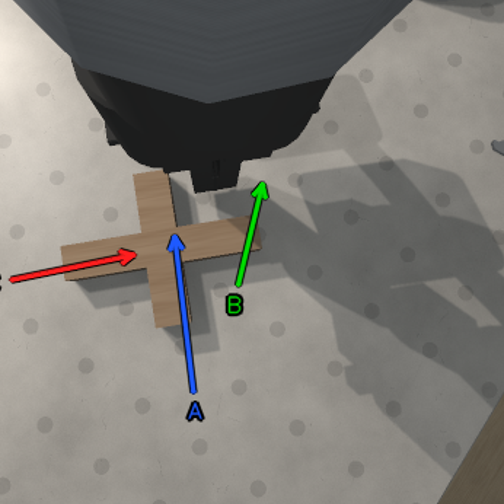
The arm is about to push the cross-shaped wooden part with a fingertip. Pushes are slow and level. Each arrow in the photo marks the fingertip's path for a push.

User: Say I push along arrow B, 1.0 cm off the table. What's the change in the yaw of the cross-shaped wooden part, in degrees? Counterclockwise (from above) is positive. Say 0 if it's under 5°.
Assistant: 34
